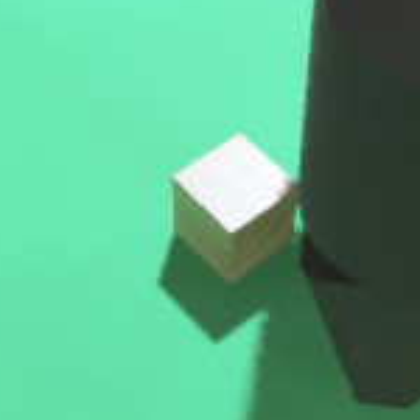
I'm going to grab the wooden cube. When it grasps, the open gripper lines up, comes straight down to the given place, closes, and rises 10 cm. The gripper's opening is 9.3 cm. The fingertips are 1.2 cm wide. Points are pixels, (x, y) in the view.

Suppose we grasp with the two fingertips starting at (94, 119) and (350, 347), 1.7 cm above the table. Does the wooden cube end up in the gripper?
Yes
